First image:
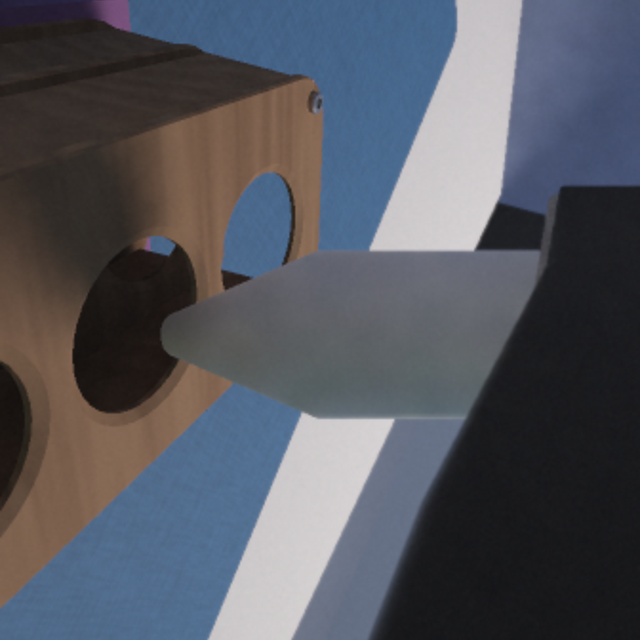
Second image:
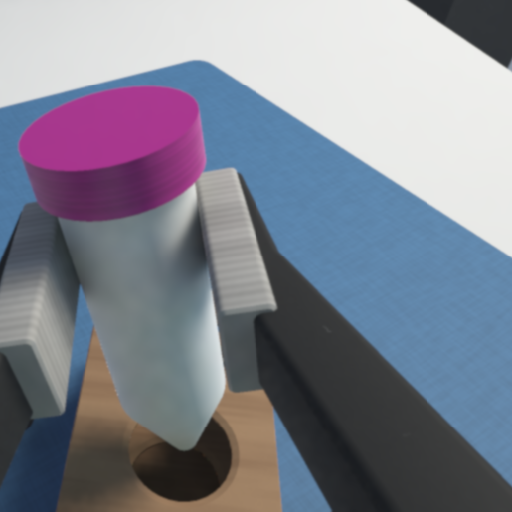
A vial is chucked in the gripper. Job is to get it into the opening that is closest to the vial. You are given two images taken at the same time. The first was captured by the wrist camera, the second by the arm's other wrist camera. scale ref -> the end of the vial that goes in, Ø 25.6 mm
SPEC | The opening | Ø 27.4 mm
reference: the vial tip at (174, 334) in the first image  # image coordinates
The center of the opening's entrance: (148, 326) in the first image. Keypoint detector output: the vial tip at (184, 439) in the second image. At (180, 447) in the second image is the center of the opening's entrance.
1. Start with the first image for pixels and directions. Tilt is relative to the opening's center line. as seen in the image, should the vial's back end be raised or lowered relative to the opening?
it should be lowered.
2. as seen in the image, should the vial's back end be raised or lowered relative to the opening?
it should be lowered.
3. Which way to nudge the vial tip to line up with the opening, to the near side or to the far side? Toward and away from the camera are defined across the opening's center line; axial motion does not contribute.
near side
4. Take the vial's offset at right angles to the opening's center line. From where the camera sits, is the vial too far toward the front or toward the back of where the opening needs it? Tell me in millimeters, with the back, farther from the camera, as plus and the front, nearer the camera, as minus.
+1 mm
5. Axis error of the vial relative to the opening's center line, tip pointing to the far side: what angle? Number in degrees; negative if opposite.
+4
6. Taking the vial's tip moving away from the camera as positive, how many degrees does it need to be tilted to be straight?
-4°
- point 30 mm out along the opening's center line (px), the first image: (343, 376)
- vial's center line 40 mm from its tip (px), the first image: (436, 334)
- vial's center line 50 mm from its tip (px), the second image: (150, 299)
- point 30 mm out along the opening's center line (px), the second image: (192, 384)
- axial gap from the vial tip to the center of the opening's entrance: 0.004 m
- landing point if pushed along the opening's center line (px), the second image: (183, 446)
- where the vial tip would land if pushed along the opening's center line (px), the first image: (151, 329)
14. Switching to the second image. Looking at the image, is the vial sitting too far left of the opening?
No
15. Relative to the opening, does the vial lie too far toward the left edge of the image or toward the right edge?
It lies too far toward the right edge.
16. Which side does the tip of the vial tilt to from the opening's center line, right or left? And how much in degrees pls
right, 14°
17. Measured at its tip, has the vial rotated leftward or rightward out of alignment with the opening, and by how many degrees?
Rightward, 14°
